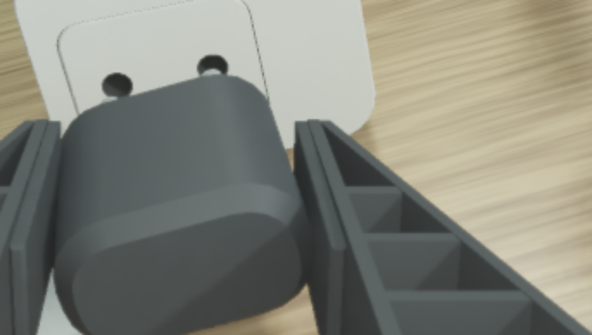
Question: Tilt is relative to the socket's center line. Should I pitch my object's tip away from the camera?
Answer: No.
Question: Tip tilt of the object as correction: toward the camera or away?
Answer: As correction, the tip should be tilted 3° toward the camera.
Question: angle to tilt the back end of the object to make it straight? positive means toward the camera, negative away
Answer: -3°
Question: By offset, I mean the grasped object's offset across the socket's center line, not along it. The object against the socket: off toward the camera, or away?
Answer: toward the camera
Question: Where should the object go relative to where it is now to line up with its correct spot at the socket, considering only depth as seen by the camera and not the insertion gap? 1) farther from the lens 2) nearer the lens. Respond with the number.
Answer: 1
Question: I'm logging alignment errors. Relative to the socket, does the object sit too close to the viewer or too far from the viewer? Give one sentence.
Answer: It sits too close to the viewer.
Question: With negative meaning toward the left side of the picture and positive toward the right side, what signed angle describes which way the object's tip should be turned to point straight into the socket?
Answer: +5°
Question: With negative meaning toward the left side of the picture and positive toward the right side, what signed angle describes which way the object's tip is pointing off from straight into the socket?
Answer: -5°
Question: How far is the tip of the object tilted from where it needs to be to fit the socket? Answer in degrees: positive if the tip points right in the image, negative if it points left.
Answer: -5°
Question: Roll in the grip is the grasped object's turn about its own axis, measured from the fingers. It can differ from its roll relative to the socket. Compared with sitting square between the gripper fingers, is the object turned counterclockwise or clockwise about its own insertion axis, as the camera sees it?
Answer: Counterclockwise
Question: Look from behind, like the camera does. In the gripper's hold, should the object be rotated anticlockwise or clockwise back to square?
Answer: It should be rotated clockwise by 15 degrees.
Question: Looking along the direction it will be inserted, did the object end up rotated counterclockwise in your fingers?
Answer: Yes
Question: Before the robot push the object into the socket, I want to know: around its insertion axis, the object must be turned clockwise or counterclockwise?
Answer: Clockwise
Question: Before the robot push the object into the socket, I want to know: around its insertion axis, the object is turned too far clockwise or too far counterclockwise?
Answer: Too far counterclockwise
